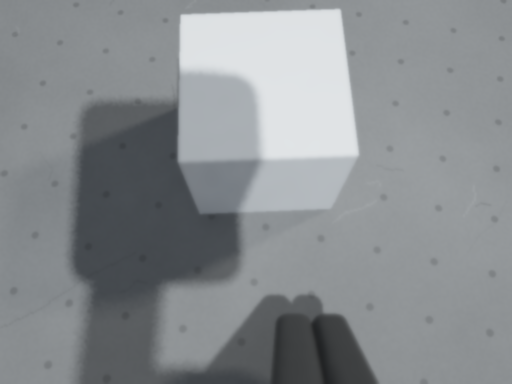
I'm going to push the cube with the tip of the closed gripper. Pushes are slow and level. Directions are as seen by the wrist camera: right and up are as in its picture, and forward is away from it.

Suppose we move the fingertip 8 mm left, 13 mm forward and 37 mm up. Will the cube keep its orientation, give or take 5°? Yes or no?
Yes

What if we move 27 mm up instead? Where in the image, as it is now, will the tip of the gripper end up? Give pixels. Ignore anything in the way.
[309, 208]

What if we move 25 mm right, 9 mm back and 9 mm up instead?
[459, 311]
